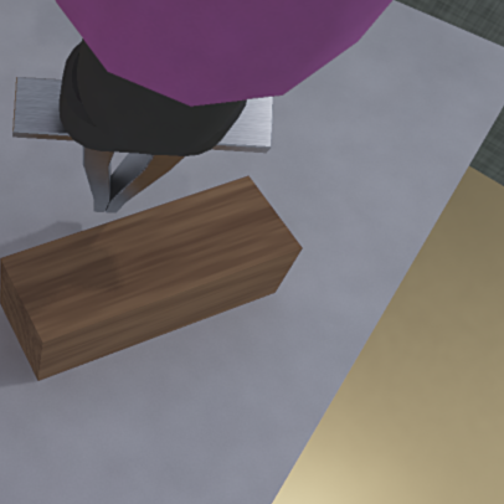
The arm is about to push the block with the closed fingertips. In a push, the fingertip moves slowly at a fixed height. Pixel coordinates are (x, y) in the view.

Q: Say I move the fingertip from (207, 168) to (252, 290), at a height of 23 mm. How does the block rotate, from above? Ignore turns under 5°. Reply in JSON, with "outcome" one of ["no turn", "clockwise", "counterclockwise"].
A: {"outcome": "clockwise"}
